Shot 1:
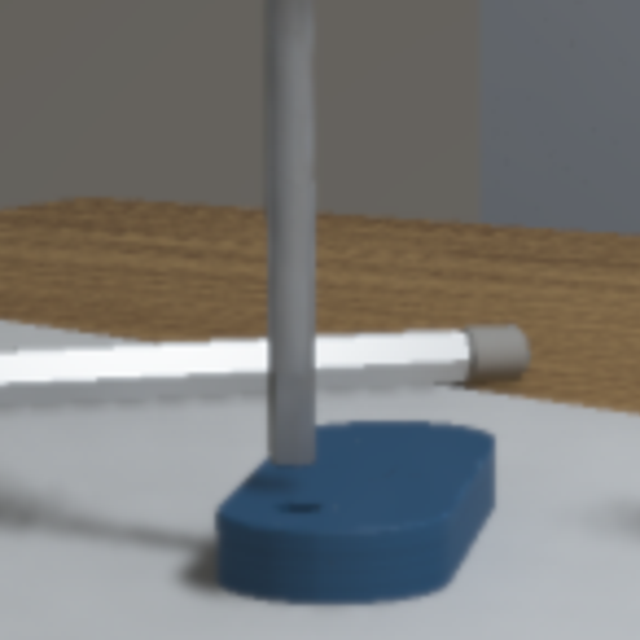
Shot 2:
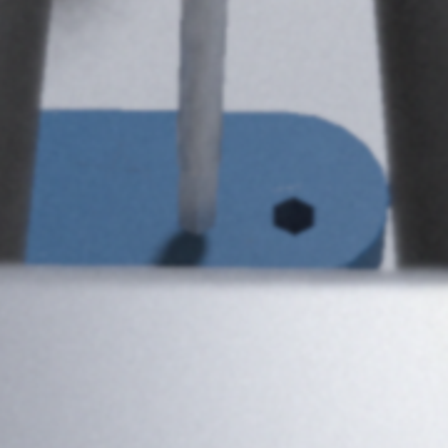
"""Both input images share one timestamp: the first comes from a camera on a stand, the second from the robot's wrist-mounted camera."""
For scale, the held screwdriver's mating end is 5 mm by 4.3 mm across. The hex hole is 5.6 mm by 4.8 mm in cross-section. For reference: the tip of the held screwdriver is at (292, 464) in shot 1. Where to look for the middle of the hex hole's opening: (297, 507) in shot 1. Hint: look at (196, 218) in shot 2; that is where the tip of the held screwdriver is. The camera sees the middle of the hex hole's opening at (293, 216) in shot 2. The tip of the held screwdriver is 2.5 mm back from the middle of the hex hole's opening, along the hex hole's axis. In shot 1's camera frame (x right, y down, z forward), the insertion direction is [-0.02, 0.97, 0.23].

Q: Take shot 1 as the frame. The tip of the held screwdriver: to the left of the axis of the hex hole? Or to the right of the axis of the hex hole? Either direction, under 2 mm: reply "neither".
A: neither
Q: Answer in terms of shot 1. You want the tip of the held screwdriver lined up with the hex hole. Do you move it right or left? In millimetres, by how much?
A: right, 0.6 mm
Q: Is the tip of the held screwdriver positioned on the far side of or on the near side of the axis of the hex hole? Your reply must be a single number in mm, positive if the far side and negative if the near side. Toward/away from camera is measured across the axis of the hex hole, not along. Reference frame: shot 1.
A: 11.4
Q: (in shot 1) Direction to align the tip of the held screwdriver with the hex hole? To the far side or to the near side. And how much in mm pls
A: near side, 11.4 mm
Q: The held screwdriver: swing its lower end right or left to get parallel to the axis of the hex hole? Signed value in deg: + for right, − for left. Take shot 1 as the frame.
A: 0
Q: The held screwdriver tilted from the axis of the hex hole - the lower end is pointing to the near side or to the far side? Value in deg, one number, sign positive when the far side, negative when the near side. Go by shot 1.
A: 1
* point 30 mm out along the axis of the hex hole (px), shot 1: (294, 214)
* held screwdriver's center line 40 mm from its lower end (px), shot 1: (289, 82)
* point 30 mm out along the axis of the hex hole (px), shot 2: (302, 31)
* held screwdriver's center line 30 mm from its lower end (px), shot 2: (203, 29)
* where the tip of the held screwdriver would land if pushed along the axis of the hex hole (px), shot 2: (196, 232)
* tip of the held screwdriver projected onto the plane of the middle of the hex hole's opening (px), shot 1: (292, 487)
